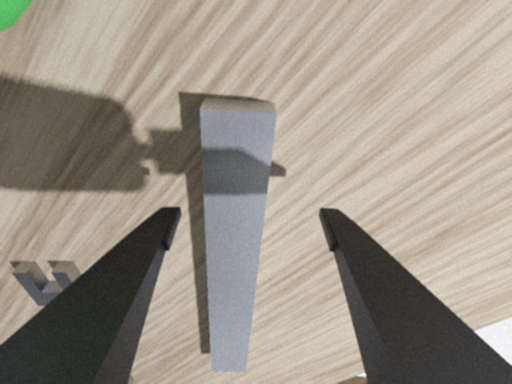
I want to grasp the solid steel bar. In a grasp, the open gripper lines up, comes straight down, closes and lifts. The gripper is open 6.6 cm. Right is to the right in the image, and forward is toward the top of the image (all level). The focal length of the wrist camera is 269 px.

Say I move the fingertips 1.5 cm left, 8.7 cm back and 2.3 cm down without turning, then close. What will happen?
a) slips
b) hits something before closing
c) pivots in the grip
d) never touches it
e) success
e

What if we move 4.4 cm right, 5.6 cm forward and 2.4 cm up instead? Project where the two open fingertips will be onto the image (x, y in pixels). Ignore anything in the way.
[284, 109] and [509, 113]

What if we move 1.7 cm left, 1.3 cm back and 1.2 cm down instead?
[157, 214] and [279, 216]

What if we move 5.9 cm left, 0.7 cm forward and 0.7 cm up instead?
[39, 208] and [190, 209]

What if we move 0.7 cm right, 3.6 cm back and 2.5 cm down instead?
[209, 230] and [314, 230]
